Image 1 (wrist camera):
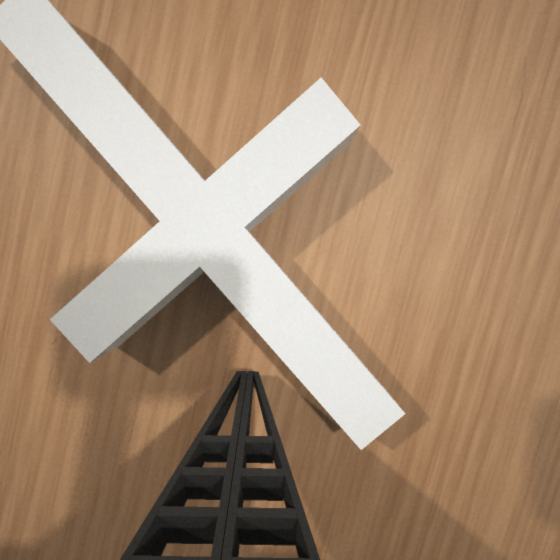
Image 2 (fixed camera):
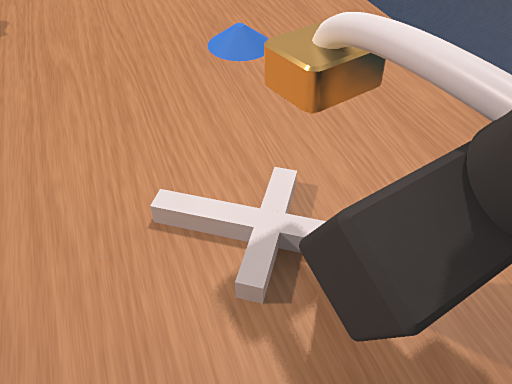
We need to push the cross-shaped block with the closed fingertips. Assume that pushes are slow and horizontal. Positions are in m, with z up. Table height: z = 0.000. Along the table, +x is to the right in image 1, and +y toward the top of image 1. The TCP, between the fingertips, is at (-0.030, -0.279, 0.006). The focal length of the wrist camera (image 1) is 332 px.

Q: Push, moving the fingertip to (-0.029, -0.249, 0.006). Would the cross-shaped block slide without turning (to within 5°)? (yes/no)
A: no
